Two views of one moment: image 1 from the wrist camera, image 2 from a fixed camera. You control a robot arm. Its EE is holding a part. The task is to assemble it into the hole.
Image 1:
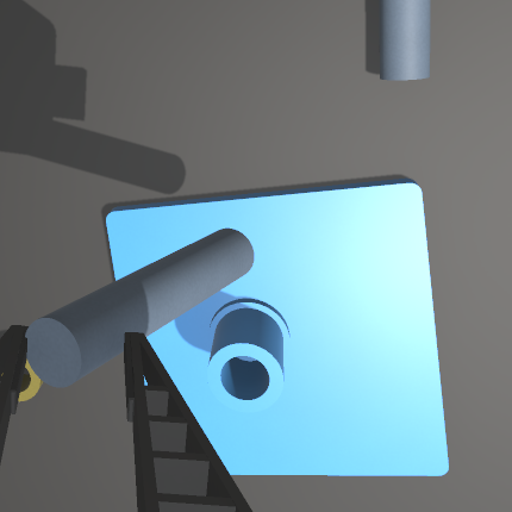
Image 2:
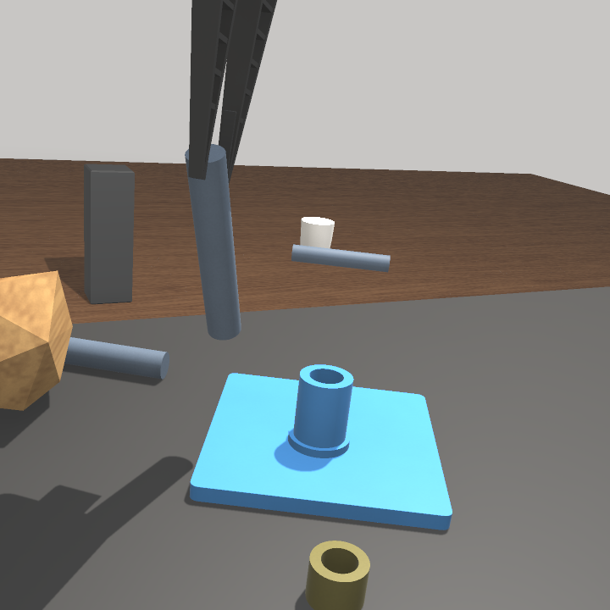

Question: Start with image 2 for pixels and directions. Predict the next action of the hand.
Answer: Tilt the part's tail end 6° to the right and 21° further from the camera, pivoting on its tip. Move the part 4.39 cm to the right and 0.47 cm nearer to the camera. Then slide it straight in.
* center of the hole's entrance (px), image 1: (244, 378)
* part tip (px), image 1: (230, 253)
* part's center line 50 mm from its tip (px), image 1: (133, 306)
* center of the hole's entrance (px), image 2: (326, 376)
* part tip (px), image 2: (224, 328)
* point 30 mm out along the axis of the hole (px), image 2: (335, 308)
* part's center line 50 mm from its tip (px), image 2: (213, 227)
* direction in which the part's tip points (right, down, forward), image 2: [0.01, 0.77, 0.64]
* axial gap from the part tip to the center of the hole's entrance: 1.48 cm
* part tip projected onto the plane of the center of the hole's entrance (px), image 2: (222, 361)
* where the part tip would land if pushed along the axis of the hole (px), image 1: (233, 236)
